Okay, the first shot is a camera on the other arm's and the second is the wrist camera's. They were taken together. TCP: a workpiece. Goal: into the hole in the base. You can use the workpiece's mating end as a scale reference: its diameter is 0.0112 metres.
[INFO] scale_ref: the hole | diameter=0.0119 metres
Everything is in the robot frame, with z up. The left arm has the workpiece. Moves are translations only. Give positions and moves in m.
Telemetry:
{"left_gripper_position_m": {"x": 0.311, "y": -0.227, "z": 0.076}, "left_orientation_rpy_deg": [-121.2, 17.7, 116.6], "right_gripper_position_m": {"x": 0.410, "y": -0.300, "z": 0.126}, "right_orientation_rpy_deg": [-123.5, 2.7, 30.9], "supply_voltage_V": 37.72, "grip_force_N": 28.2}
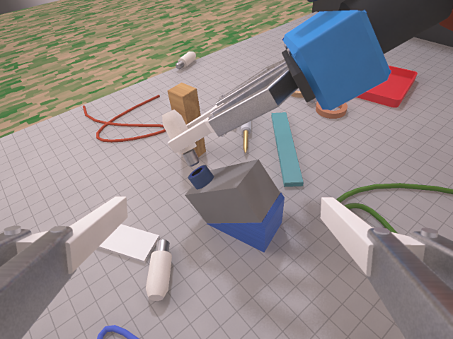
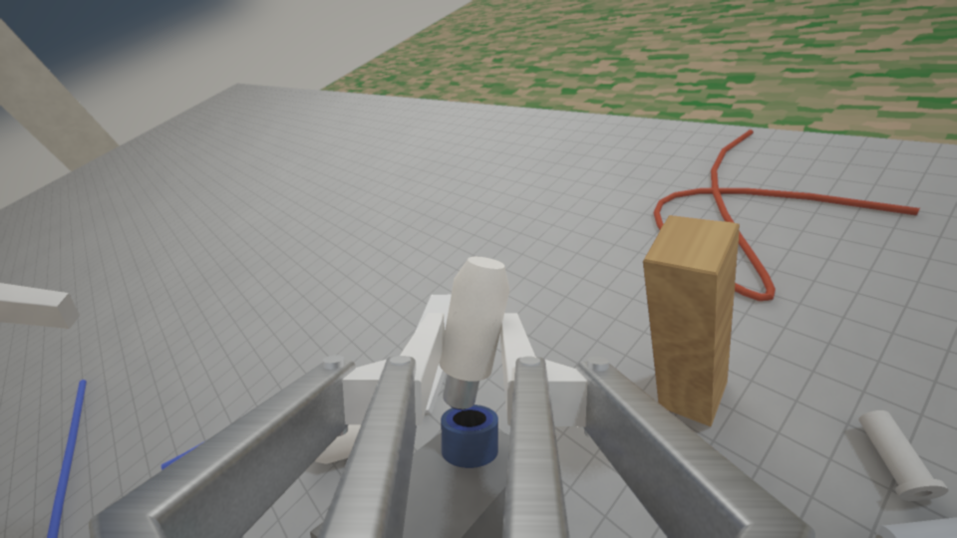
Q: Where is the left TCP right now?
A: {"x": 0.311, "y": -0.227, "z": 0.076}
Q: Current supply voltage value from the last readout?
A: 37.72 V
